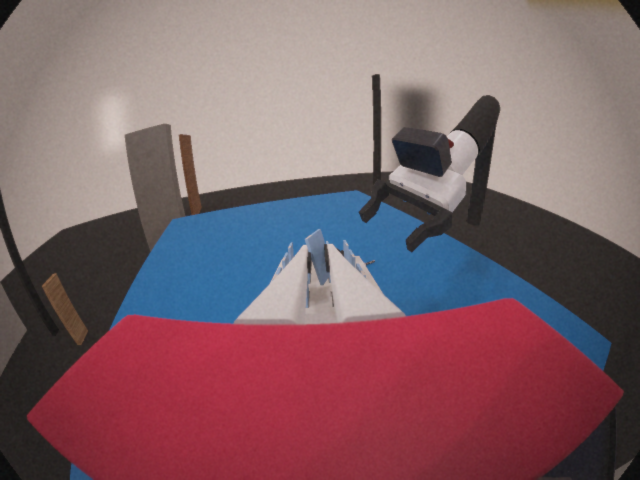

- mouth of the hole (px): (333, 297)
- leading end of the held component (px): (327, 277)
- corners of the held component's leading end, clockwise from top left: (331, 270), (333, 270), (323, 285), (320, 285)
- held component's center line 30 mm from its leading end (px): (313, 236)
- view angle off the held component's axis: 70°
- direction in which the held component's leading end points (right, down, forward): [0.31, 0.93, 0.19]
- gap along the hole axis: 11 mm
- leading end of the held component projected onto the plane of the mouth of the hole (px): (328, 291)
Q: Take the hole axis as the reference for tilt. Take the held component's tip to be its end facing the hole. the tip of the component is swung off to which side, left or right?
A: right
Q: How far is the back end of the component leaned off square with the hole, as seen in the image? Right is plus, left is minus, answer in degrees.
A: -15°
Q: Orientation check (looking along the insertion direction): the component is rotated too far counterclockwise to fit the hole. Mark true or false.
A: False
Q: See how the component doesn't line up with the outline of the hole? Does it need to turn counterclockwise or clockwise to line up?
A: counterclockwise
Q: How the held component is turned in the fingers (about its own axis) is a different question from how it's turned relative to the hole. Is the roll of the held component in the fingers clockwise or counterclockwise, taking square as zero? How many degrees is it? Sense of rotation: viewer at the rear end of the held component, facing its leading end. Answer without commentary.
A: clockwise, 21°
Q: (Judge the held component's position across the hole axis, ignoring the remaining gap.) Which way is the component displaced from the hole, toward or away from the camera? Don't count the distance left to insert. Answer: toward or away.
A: away
